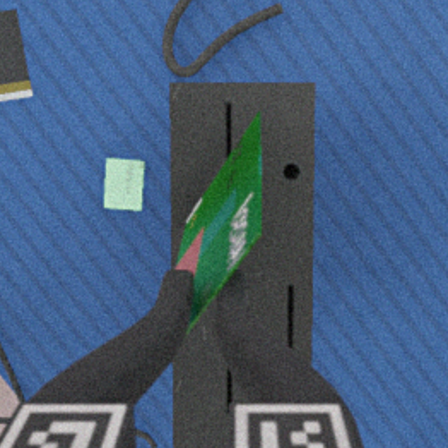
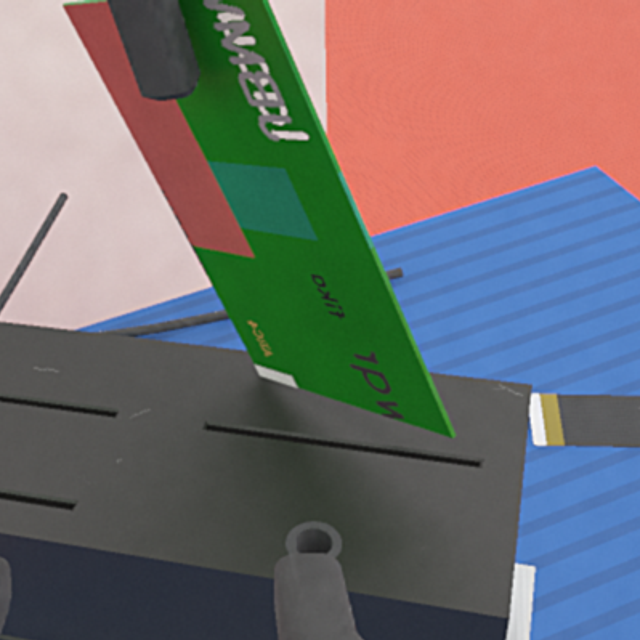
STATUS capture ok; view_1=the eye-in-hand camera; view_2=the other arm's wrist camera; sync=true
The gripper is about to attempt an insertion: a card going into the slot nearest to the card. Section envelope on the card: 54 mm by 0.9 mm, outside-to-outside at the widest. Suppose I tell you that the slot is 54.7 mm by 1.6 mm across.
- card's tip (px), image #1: [222, 168]
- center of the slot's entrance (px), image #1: [228, 171]
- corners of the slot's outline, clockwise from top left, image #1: [226, 105], [230, 105], [230, 237], [226, 237]
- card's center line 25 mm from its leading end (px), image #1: [217, 198]
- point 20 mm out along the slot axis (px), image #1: [227, 174]
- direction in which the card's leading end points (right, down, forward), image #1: [0.04, -0.44, 0.90]
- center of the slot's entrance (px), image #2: [339, 443]
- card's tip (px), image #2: [349, 403]
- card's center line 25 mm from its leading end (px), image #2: [299, 302]
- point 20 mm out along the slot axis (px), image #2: [338, 369]
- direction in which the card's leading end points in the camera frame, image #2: [0.42, 0.74, 0.52]
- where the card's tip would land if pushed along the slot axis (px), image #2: [349, 436]
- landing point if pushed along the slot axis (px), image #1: [222, 168]
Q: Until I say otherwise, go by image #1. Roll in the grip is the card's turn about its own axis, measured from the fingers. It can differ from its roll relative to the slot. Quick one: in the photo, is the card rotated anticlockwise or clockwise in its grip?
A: It's rotated clockwise in its grip.
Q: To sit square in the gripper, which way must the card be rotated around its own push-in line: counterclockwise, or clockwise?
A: It must be rotated counterclockwise, by 32 degrees.
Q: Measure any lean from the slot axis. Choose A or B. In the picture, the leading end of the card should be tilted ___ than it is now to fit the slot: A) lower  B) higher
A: A
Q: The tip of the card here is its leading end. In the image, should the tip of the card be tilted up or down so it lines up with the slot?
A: down
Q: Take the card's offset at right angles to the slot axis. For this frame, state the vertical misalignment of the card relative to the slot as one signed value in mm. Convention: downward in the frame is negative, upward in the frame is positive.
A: +1.5 mm
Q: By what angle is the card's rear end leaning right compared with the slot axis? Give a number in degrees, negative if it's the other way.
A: -2
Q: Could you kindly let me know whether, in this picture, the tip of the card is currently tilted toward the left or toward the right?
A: The tip is tilted toward the right.
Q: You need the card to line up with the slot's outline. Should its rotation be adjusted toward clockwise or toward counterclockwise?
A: It should be adjusted toward counterclockwise.
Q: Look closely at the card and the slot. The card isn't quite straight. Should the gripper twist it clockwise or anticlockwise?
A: anticlockwise
